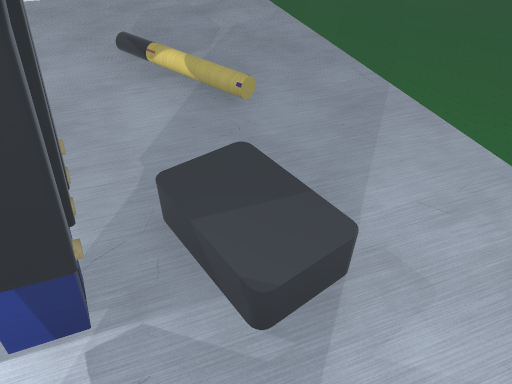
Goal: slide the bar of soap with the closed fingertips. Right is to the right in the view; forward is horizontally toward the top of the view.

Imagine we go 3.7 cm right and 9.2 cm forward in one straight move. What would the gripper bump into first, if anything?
The bar of soap
